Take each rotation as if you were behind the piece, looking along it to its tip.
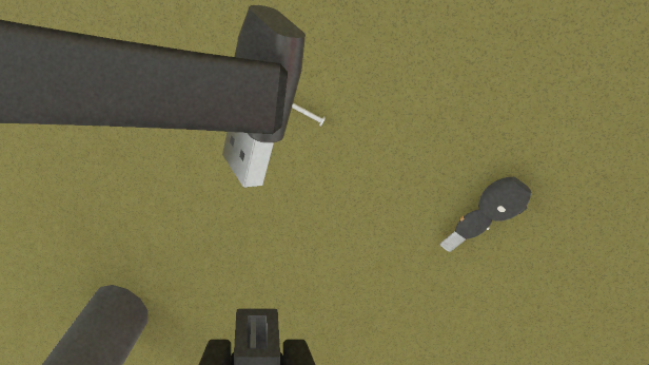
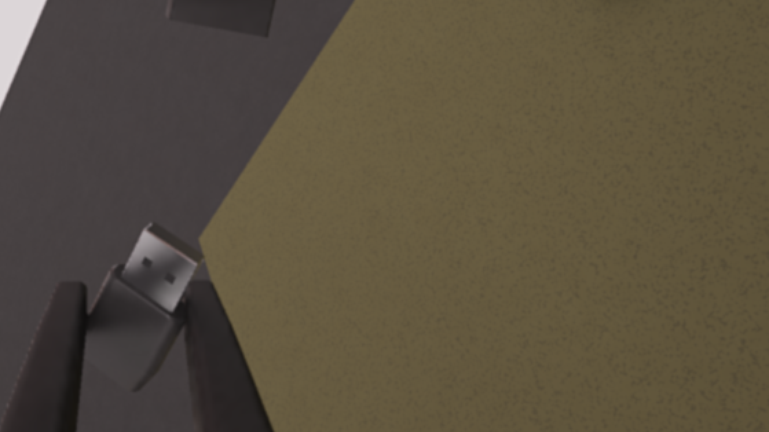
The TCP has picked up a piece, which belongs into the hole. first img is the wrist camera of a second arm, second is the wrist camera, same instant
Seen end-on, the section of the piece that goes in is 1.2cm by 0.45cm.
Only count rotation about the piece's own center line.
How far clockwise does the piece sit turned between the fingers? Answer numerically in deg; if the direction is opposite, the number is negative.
-28
